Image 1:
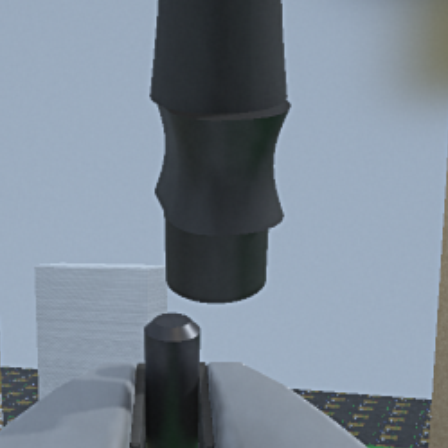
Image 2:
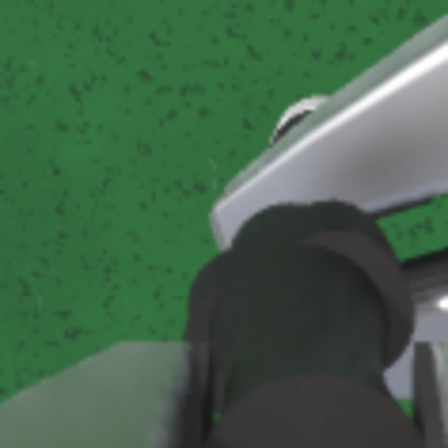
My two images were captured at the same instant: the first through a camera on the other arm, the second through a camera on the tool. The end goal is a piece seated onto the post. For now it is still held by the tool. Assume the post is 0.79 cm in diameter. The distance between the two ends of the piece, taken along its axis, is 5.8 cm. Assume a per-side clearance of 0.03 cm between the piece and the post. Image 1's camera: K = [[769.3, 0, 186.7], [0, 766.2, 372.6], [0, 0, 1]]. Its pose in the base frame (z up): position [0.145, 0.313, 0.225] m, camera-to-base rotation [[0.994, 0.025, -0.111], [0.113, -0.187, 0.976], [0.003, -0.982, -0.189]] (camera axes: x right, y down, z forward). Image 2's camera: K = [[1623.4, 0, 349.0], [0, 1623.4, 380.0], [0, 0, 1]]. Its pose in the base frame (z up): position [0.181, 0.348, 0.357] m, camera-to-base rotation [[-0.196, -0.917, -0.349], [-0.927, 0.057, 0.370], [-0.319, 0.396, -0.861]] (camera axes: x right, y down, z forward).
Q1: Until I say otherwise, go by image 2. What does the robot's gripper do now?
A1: Swing the piece's rear end 5.5° left and 2.4° to the far side, pivoting on its leading end. Move the piece 0.0009 m left and 0.0075 m to the far side. Then guide it straight on.
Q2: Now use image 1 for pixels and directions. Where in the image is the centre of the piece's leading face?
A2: [215, 281]
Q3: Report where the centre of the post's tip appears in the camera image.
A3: [172, 320]
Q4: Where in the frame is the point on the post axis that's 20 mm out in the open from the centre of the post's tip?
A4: [173, 174]
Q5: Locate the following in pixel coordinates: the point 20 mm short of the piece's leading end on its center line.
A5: [217, 122]
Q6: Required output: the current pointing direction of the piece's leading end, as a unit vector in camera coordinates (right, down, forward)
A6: [0.01, 0.83, 0.56]
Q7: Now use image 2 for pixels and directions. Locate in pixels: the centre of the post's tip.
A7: [267, 310]
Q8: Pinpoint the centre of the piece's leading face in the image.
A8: [292, 265]
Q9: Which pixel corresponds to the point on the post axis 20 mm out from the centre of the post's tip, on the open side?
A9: [247, 371]
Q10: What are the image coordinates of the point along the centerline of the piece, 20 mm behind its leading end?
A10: [297, 322]
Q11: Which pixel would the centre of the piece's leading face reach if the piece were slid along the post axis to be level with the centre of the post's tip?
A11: [297, 246]
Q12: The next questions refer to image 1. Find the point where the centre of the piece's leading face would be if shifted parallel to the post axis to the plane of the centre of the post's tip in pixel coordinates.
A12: [213, 336]
